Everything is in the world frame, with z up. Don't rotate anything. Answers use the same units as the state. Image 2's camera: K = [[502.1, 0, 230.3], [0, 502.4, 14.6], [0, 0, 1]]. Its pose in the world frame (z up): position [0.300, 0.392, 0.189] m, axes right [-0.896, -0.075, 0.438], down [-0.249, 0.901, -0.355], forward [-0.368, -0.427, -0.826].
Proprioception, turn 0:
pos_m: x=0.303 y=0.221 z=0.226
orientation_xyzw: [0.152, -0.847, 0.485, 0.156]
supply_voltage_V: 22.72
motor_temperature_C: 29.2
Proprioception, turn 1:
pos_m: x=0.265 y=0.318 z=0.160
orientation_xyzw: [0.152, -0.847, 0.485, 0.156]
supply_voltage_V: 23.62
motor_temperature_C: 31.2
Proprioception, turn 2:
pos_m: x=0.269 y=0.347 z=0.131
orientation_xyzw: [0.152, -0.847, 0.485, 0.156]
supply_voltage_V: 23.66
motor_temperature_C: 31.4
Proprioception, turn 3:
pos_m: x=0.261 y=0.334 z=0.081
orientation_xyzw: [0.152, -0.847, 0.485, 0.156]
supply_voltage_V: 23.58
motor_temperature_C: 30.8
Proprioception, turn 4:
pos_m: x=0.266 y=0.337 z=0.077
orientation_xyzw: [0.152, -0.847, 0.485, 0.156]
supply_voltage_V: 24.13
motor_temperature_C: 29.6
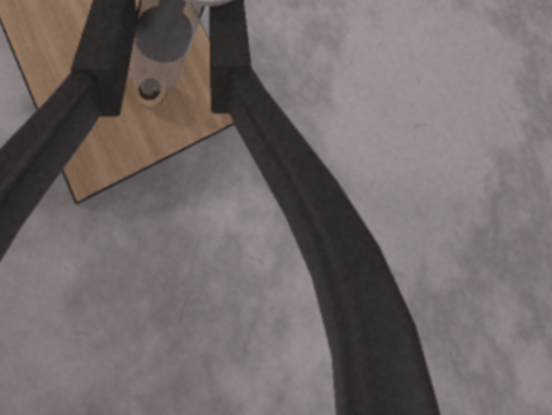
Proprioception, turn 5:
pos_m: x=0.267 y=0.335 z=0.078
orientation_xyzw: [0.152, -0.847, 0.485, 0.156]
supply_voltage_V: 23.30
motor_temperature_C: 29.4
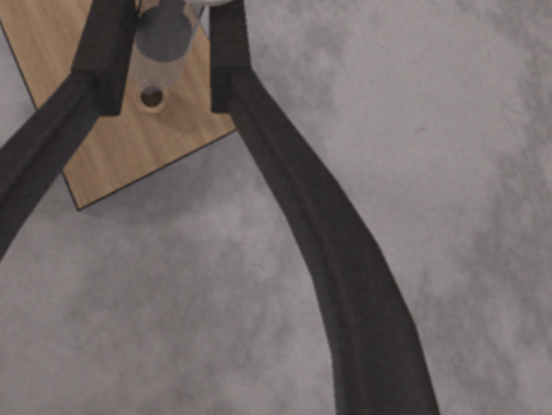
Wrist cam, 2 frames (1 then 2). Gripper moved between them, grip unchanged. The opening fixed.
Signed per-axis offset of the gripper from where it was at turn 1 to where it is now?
x=0.002 y=0.017 z=-0.082
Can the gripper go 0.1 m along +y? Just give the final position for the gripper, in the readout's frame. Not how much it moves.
x=0.267 y=0.435 z=0.078
